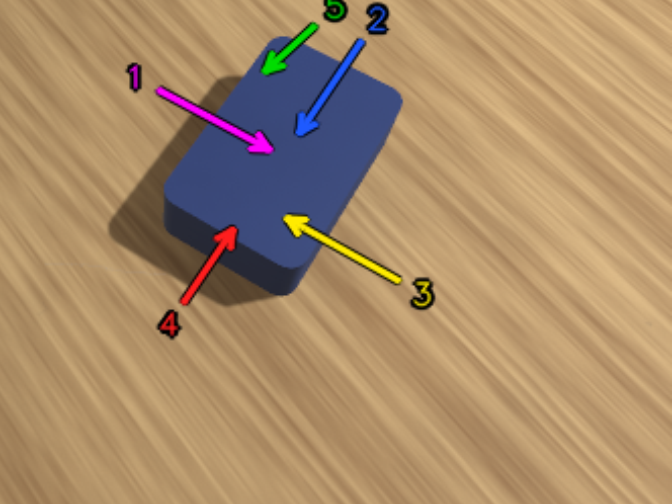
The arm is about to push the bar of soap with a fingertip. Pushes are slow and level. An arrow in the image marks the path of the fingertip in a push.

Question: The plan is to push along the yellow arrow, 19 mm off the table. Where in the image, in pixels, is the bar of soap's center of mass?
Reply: (282, 161)

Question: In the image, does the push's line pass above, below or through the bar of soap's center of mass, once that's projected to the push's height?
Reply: Below it

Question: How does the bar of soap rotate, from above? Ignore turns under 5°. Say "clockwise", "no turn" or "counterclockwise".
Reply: clockwise
